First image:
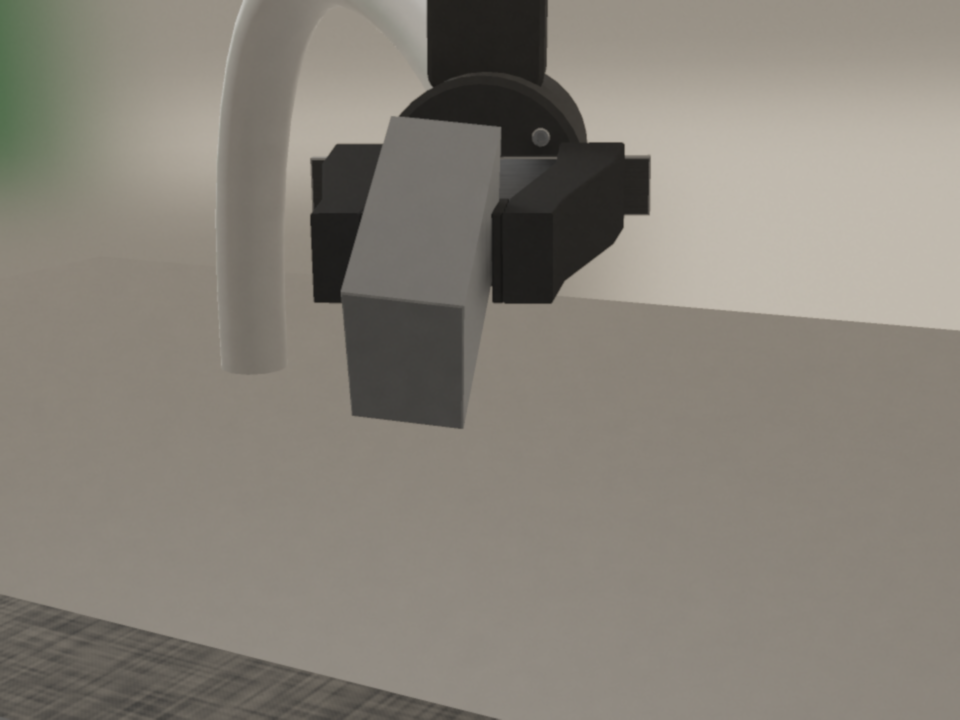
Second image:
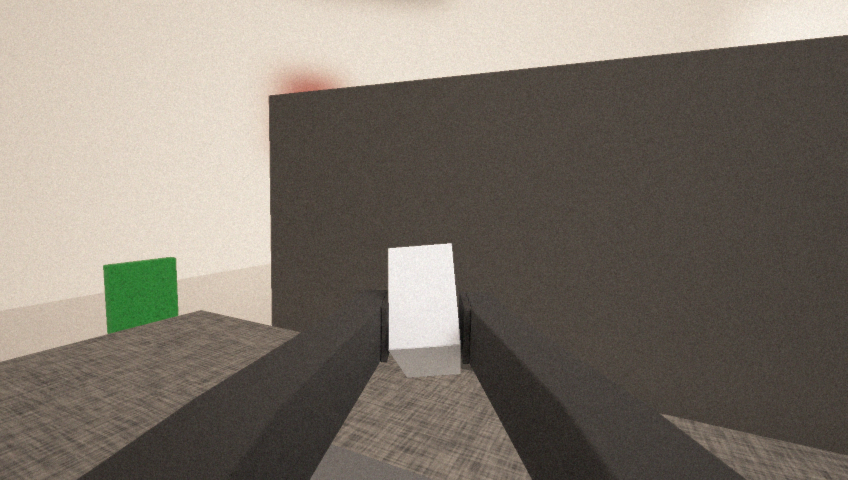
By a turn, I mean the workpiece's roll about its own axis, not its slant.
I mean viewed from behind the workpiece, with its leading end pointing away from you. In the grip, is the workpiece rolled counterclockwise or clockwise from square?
Counterclockwise
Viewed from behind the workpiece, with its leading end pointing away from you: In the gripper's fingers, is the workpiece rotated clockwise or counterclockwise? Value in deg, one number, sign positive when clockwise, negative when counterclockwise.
-4.1
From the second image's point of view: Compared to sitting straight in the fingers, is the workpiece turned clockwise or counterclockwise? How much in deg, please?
Counterclockwise, 4.1°
